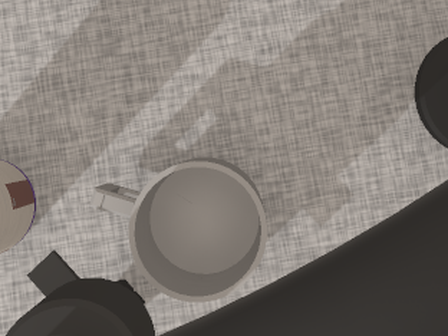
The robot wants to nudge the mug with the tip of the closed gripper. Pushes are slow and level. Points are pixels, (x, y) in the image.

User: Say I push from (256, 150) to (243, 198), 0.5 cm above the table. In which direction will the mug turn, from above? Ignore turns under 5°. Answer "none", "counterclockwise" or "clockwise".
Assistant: clockwise
